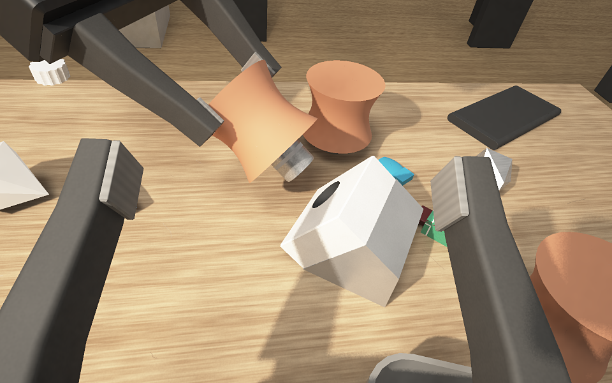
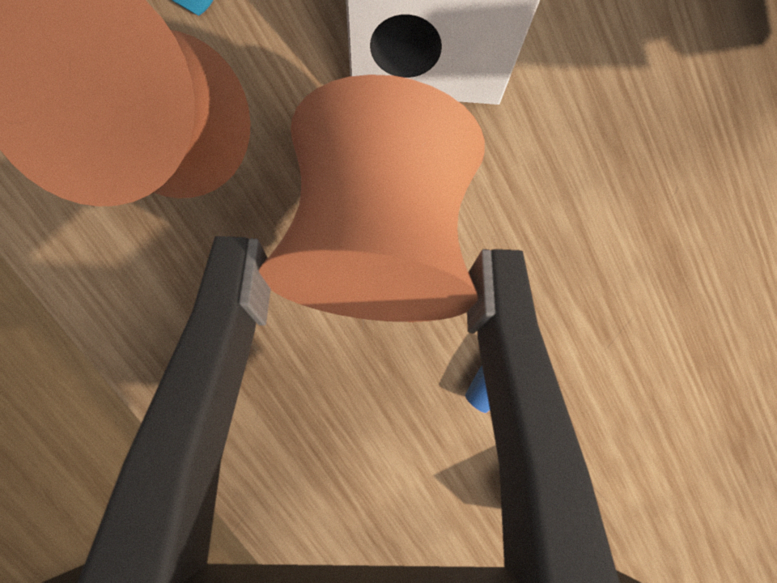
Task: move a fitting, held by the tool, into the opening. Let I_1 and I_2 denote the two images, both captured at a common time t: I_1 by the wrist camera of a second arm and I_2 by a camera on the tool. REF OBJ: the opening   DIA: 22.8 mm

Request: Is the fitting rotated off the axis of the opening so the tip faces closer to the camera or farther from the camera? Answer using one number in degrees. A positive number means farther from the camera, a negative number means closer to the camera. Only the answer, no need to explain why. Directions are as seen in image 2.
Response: -1

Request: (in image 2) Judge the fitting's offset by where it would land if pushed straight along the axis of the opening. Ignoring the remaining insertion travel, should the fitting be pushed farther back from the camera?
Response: No.

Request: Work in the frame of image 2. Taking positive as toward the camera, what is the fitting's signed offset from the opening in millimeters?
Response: -3 mm

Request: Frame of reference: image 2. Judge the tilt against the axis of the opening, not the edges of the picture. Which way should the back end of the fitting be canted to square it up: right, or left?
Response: It should be canted right.

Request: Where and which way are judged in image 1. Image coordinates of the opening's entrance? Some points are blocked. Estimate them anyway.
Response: [325, 194]

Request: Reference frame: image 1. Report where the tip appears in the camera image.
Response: [301, 169]

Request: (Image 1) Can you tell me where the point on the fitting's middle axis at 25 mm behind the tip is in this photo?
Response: [272, 139]

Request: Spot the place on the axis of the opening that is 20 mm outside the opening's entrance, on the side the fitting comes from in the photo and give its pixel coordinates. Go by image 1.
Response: [303, 171]

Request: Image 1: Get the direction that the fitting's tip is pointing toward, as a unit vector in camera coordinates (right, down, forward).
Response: [0.68, 0.72, 0.15]

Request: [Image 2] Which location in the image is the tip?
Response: [392, 107]

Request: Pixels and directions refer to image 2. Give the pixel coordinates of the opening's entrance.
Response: [405, 48]

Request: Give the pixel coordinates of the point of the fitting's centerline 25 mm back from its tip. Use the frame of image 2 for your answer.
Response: [383, 178]

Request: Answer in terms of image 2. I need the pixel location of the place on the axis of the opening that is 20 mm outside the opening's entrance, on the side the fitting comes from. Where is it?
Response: [402, 98]

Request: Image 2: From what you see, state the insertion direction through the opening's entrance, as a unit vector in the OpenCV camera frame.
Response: [0.06, -0.94, 0.33]

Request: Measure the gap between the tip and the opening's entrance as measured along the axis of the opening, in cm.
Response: 2.1

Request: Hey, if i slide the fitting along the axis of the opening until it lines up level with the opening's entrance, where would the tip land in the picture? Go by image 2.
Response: [396, 56]

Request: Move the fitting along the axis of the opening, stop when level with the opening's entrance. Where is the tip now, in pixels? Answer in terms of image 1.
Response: [324, 193]
